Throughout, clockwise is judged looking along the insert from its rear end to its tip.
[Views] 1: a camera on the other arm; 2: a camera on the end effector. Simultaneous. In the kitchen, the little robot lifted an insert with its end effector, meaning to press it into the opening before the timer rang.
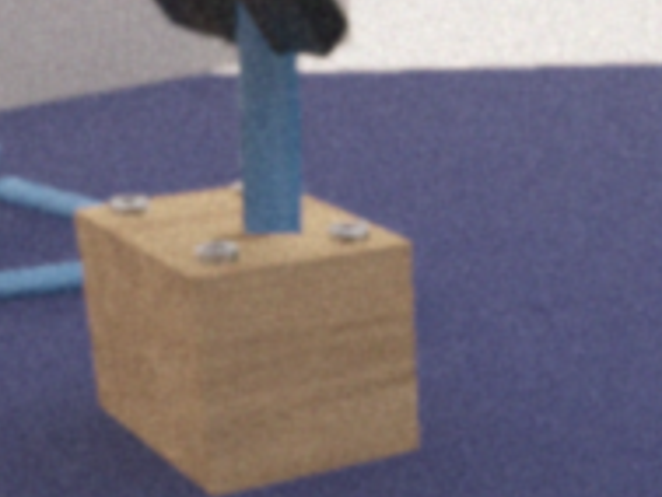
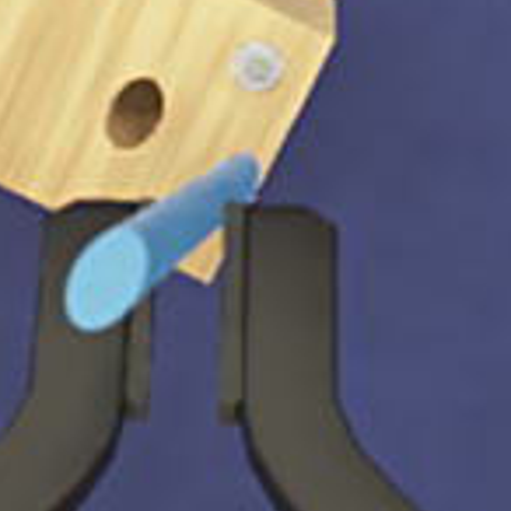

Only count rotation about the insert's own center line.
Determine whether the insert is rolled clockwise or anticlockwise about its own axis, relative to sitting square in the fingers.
clockwise
